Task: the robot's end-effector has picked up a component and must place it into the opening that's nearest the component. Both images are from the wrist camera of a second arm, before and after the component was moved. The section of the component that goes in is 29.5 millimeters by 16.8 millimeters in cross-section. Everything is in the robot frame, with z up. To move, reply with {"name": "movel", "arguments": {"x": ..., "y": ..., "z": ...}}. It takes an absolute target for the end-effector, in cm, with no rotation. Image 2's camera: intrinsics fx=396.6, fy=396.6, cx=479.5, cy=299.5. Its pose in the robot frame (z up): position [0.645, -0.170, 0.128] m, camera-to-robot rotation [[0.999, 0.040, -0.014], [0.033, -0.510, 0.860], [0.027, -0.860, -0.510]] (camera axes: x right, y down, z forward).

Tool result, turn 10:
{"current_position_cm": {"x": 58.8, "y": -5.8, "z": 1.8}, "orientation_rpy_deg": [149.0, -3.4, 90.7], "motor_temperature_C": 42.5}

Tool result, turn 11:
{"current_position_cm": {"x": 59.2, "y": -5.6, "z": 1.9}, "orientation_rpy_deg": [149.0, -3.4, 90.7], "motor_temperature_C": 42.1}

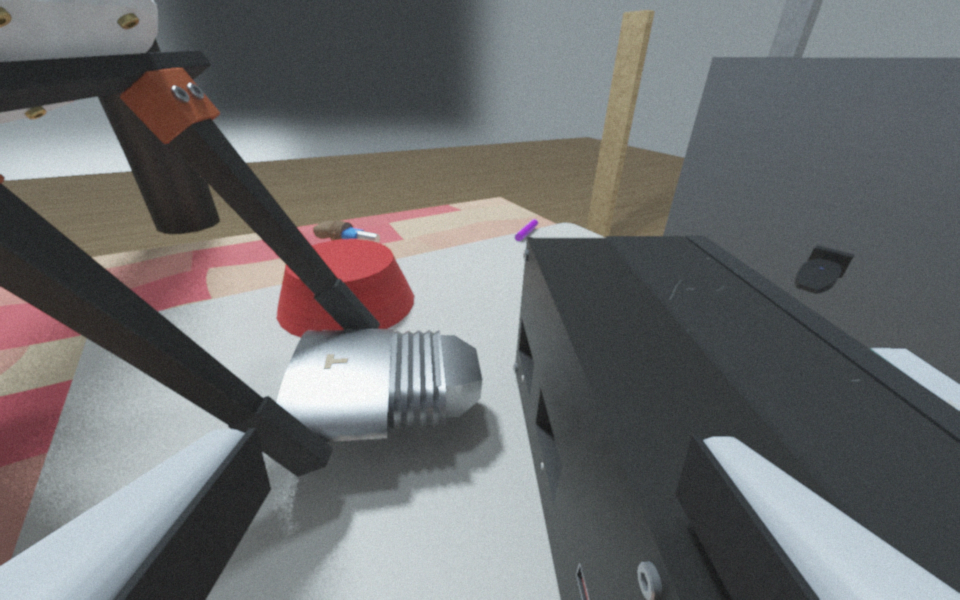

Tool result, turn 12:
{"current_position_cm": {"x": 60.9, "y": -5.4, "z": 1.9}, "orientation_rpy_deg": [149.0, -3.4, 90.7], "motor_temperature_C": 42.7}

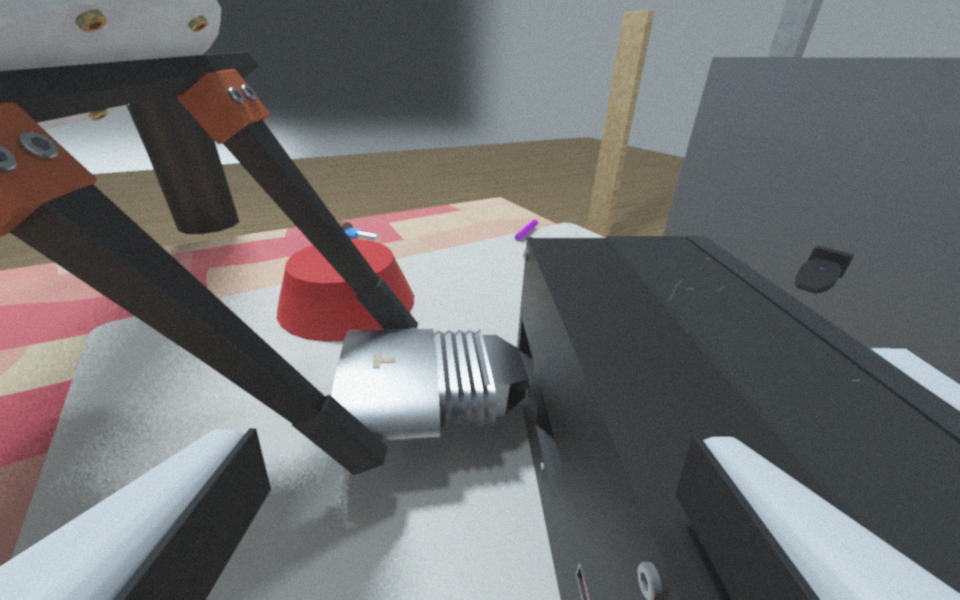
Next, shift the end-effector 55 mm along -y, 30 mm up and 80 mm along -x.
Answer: {"name": "movel", "arguments": {"x": 52.9, "y": -10.9, "z": 4.9}}
